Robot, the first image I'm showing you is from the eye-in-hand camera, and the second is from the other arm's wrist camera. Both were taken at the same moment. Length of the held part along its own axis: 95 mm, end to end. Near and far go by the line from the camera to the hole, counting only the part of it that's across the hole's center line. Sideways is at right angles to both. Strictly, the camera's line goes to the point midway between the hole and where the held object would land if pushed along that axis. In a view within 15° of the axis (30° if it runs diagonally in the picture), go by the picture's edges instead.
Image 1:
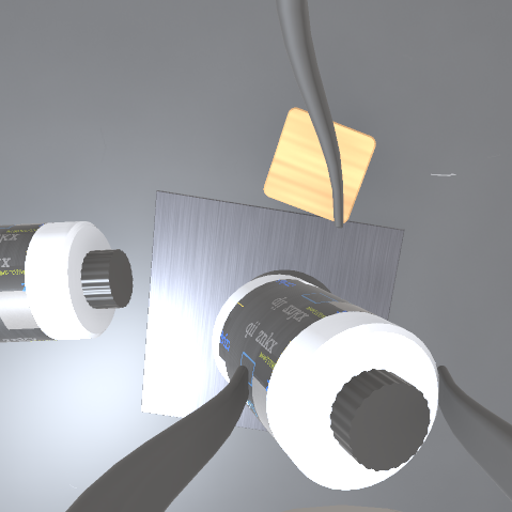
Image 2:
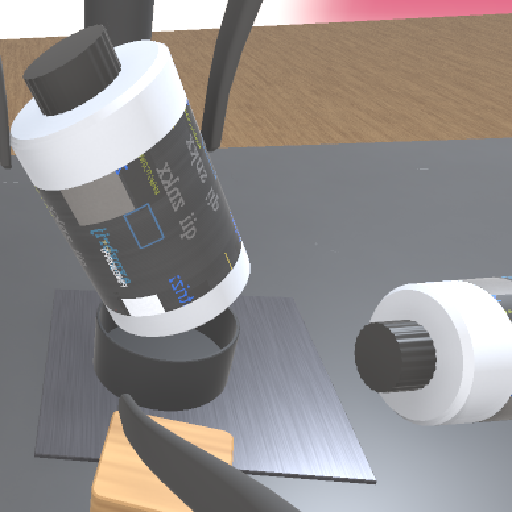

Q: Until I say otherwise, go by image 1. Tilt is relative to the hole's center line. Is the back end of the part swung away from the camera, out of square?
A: No
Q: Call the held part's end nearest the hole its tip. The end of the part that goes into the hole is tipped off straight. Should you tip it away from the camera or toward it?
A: toward
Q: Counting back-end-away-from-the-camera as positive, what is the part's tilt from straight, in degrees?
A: -13 degrees
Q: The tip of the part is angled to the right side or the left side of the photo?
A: It is angled to the left side.
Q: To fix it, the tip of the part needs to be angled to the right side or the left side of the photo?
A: It needs to be angled to the right side.
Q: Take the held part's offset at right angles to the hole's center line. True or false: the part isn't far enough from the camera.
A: True
